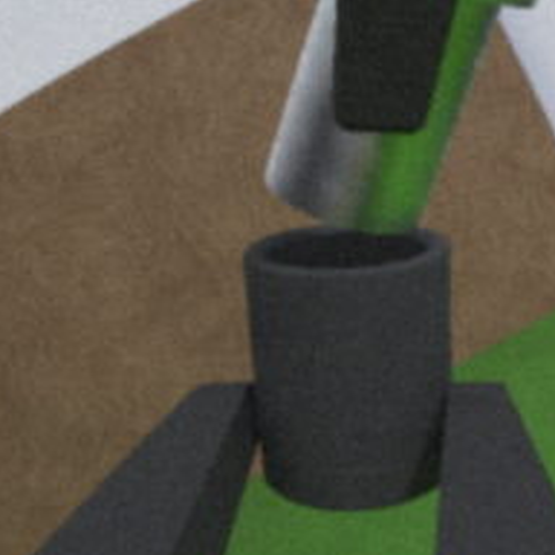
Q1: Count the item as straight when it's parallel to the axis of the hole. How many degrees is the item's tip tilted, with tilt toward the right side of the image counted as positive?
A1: -19.4°

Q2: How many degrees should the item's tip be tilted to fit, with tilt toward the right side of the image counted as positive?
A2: 19.4°

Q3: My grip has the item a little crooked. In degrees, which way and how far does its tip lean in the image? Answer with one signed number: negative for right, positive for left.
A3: 19.4°

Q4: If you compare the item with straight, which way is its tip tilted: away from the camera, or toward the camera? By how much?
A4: Away from the camera, 10.0 degrees

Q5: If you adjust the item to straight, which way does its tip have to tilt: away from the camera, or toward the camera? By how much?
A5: Toward the camera, 10.0 degrees

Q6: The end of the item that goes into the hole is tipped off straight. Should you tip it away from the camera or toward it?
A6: toward
